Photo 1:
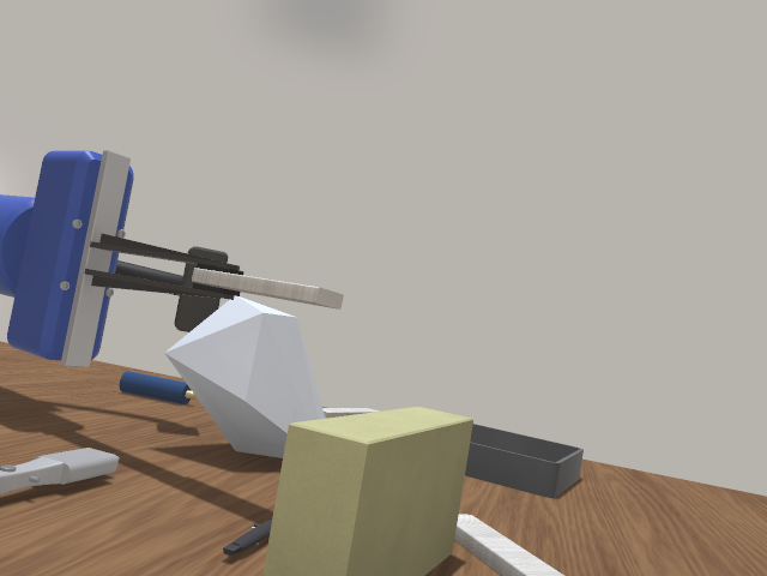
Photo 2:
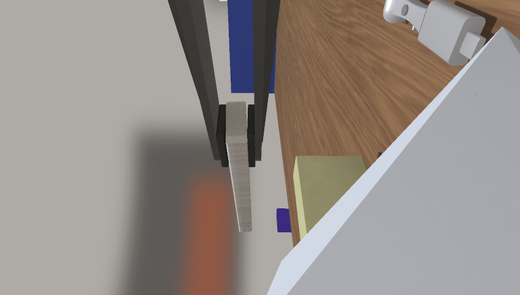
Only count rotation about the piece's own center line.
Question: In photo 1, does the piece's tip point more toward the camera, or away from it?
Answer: Toward
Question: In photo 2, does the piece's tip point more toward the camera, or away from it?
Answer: Away
